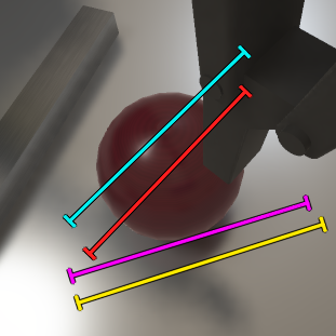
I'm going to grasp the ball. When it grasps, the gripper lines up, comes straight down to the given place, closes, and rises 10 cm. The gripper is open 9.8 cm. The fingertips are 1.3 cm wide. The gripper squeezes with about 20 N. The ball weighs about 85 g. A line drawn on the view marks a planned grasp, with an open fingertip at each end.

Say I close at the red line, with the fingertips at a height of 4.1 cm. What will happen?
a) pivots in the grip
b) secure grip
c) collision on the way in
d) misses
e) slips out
b
